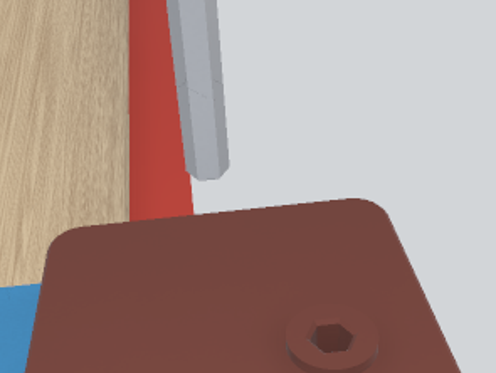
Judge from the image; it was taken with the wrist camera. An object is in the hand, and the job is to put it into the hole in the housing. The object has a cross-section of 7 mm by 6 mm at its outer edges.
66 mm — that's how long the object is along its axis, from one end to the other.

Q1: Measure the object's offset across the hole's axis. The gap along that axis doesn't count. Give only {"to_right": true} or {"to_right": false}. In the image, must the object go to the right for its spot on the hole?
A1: {"to_right": true}

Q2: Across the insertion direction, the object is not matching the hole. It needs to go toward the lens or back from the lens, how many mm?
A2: Toward the lens, 7 mm.

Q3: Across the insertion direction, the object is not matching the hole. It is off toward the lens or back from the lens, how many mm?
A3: Back from the lens, 7 mm.

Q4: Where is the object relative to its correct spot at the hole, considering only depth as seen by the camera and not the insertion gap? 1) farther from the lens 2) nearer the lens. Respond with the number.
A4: 1
